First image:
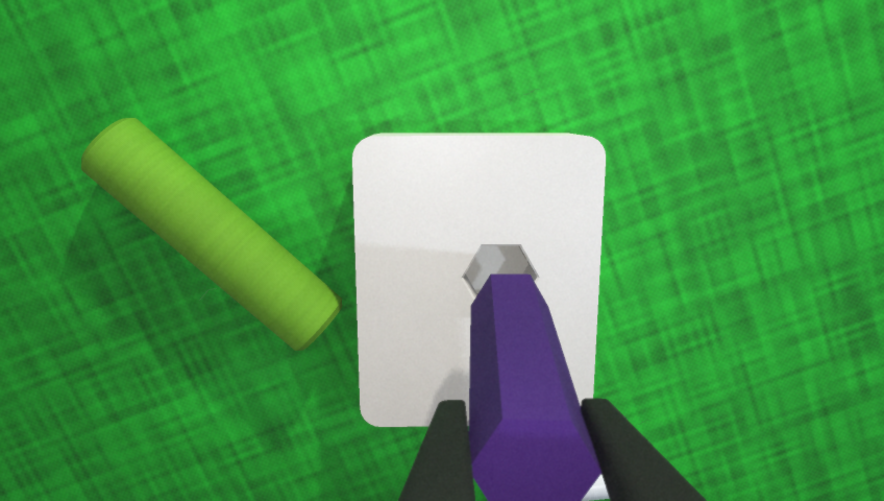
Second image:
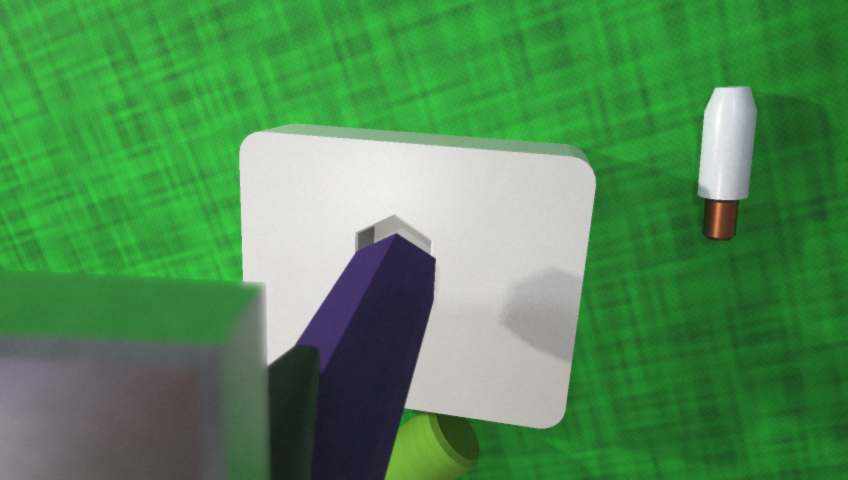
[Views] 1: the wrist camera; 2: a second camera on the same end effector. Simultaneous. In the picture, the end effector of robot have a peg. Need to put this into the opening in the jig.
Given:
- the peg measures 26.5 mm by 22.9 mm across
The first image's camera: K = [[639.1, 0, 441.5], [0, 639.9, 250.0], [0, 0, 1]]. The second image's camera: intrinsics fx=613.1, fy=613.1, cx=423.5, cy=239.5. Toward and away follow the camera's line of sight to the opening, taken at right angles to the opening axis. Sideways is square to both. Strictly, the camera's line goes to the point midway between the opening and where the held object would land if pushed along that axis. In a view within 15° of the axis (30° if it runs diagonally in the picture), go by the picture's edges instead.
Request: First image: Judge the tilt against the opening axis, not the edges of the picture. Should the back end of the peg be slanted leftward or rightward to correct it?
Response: It should be slanted rightward.
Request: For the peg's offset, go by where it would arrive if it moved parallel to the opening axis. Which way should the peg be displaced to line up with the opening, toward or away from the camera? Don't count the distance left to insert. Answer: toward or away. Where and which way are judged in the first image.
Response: toward
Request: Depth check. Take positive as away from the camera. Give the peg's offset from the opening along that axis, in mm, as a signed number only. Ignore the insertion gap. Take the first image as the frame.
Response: +5
